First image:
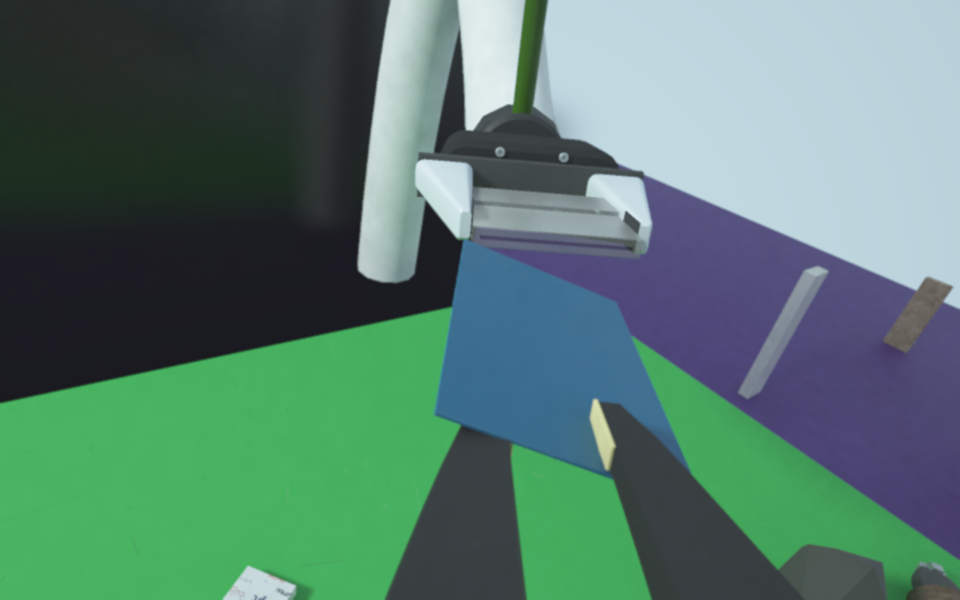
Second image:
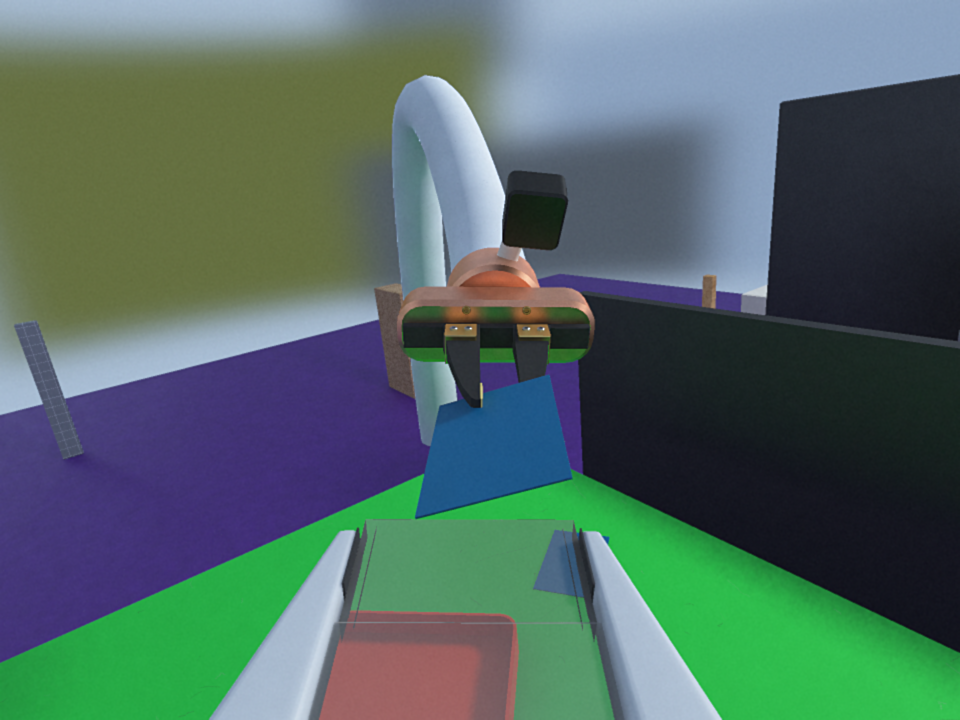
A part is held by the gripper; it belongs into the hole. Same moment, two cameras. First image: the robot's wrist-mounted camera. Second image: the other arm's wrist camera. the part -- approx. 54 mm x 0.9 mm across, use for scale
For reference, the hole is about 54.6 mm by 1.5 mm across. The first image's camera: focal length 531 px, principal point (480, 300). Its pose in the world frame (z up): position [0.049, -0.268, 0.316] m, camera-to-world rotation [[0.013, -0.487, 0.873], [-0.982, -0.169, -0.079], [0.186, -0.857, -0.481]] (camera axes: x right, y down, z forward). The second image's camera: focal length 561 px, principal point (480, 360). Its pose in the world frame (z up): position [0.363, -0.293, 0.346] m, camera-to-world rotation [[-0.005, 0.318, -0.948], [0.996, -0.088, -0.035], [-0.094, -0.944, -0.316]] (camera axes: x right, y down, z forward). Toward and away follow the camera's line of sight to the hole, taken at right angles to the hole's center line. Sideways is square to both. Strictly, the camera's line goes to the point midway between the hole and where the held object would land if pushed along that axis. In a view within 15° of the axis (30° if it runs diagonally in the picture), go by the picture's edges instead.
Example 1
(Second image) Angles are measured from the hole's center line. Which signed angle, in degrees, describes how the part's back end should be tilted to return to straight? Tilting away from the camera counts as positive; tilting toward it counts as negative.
-4°
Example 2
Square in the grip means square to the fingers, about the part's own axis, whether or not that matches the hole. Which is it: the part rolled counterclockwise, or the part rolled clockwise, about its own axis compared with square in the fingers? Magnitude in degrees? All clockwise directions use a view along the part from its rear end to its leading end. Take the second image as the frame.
19° clockwise
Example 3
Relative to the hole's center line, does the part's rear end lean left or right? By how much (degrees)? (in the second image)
2° right
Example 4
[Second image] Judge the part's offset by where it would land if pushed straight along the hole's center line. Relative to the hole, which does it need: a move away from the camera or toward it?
toward
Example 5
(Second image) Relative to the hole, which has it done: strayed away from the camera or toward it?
away
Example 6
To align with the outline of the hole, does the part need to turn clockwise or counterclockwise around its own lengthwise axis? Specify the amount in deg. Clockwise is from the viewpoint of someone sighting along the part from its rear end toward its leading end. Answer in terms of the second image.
19° counterclockwise
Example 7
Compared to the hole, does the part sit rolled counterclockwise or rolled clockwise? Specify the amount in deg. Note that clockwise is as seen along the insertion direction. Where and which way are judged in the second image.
19° clockwise
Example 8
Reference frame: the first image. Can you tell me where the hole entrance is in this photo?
(557, 243)
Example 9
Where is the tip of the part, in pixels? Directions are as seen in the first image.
(541, 272)
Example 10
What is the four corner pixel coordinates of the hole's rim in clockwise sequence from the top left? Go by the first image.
(482, 235), (631, 247), (630, 251), (482, 239)
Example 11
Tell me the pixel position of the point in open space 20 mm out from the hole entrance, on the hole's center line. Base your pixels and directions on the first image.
(566, 261)
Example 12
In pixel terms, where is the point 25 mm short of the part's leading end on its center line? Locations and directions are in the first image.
(548, 307)
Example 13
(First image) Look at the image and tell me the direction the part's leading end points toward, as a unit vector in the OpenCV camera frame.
[0.03, -0.44, 0.90]
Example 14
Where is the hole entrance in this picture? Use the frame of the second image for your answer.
(469, 528)
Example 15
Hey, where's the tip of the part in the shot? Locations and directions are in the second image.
(492, 499)
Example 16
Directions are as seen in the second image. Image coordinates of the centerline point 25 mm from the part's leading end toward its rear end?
(492, 458)
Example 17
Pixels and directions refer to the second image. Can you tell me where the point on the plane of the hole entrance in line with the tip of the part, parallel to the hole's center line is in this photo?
(493, 540)
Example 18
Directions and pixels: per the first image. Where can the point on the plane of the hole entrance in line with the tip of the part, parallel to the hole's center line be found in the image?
(535, 254)
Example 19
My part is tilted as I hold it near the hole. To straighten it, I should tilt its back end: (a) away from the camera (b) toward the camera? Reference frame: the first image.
b
